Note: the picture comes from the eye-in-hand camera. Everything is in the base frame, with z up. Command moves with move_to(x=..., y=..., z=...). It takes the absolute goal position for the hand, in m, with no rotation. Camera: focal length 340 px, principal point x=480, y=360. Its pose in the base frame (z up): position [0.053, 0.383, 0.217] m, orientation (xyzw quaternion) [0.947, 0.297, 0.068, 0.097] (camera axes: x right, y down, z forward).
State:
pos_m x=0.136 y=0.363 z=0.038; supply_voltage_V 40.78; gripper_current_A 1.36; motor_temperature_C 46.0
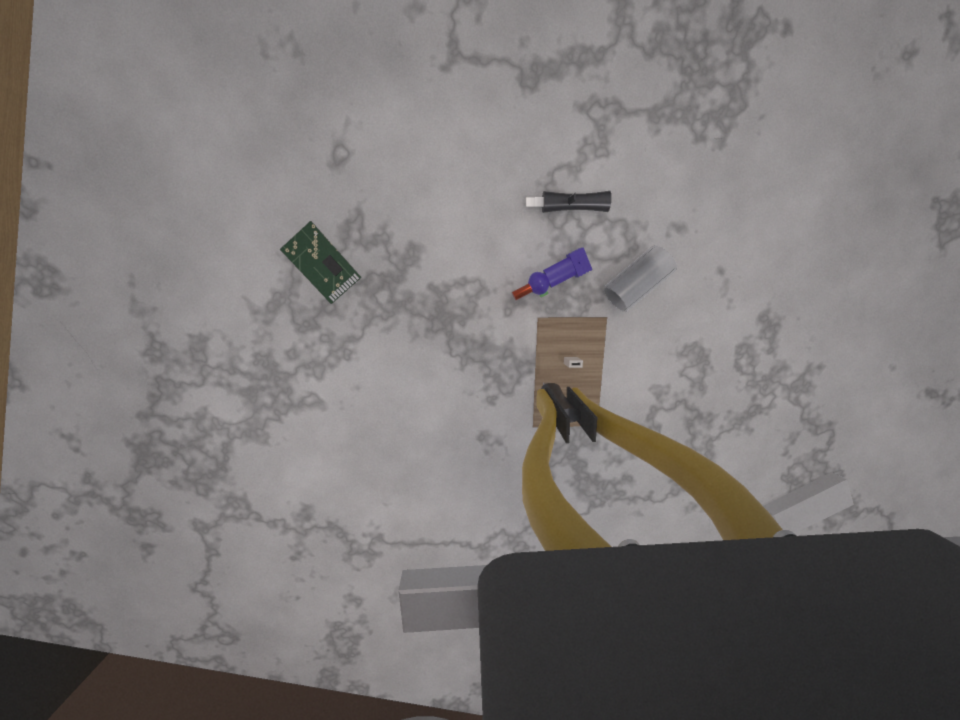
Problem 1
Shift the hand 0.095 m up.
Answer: move_to(x=0.136, y=0.363, z=0.133)
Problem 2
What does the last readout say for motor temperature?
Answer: 46.0 C
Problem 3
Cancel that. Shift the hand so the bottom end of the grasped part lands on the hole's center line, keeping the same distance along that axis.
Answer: move_to(x=0.144, y=0.383, z=0.038)
